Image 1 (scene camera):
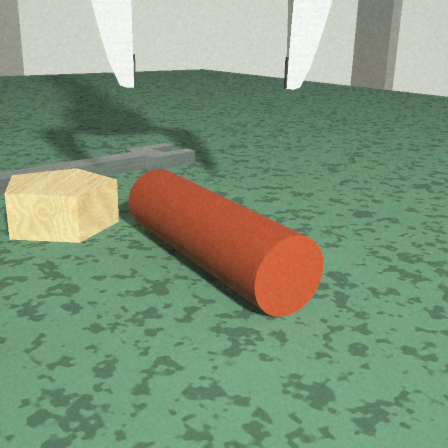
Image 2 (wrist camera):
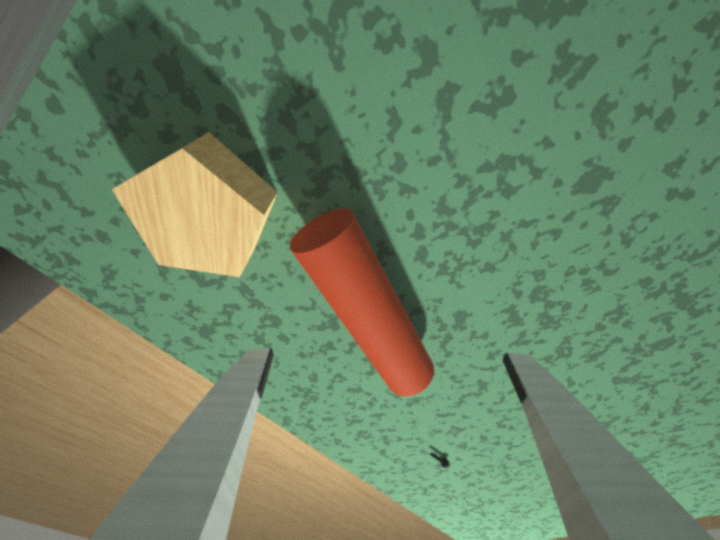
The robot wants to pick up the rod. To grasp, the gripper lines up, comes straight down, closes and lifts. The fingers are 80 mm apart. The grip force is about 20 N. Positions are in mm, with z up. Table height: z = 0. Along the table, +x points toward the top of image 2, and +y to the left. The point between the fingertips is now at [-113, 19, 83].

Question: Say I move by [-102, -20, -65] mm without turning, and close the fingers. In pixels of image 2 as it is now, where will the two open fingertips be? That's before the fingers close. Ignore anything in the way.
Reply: [347, 372] and [460, 374]

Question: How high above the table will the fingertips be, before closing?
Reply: 19 mm

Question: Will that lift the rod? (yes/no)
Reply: no

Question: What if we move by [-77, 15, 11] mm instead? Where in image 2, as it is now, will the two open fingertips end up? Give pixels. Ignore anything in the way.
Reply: [262, 478] and [434, 481]

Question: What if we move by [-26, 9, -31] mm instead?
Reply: [277, 334] and [445, 337]

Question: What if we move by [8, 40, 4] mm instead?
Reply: [141, 344] and [390, 349]

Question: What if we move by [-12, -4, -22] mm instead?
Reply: [298, 329] and [486, 332]

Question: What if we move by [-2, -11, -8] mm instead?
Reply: [307, 338] and [523, 342]

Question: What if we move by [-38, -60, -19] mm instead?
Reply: [424, 373] and [596, 377]

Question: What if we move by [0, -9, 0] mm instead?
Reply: [299, 352] and [529, 357]
